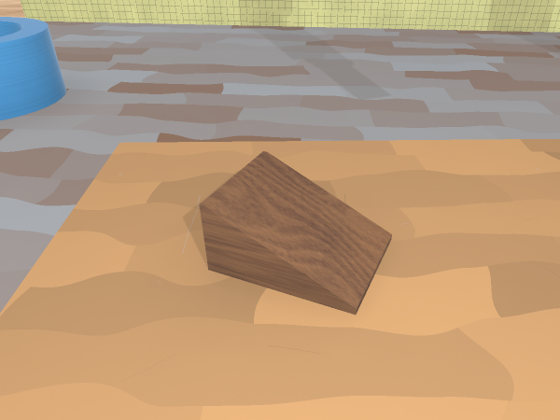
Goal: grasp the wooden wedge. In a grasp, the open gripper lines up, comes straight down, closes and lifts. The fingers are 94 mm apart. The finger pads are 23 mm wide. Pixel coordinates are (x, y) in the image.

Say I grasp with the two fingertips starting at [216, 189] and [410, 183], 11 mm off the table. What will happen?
It slips out as the fingers close.
